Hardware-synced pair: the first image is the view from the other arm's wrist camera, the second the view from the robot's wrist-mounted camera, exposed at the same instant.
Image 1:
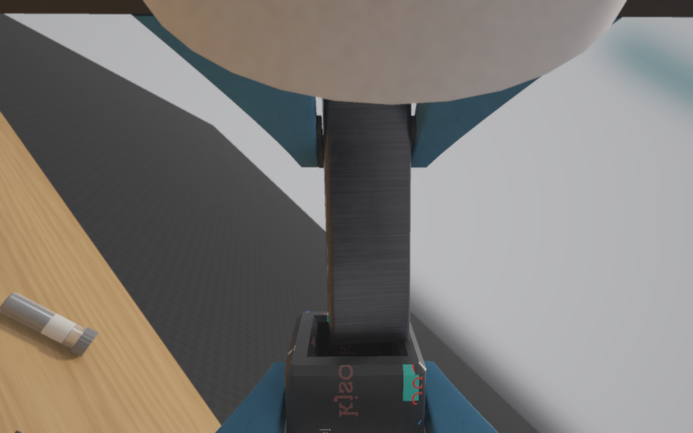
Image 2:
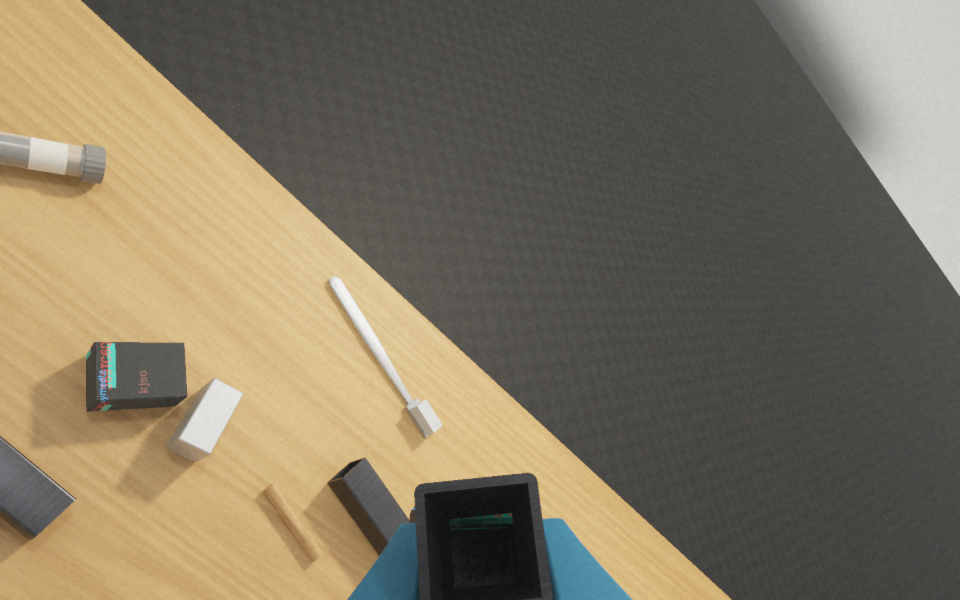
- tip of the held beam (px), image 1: [366, 325]
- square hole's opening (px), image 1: [356, 333]
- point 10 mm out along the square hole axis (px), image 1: [356, 297]
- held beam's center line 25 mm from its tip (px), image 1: [365, 235]
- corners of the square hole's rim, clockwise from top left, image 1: [318, 317], [392, 316], [401, 353], [313, 353]
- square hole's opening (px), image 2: [473, 567]
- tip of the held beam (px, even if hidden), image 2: [483, 550]
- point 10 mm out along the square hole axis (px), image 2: [473, 567]
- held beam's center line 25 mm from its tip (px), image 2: [483, 548]
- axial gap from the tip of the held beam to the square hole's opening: 0.3 mm
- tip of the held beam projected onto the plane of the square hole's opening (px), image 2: [483, 550]
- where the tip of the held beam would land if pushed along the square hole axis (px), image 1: [366, 326]

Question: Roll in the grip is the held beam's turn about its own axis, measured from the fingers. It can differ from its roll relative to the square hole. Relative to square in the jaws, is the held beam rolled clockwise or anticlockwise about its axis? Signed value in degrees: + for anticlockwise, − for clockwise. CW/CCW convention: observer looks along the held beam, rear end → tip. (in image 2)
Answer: +4

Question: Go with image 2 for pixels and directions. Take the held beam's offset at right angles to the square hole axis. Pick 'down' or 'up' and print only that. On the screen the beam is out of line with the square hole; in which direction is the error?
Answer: up

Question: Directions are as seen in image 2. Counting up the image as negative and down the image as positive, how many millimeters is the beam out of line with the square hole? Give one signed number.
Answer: -4.1 mm

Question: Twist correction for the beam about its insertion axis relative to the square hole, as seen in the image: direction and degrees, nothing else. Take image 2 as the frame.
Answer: clockwise 4°

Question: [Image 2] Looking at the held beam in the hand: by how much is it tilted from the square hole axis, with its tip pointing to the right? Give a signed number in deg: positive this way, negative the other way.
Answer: +1

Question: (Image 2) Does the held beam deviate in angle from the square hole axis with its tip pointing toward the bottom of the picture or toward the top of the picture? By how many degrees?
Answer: 0°

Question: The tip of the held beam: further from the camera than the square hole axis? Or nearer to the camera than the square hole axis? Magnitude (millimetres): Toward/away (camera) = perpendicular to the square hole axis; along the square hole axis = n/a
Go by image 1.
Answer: 4.1 mm further

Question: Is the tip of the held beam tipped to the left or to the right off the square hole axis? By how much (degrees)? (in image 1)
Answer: 1° right
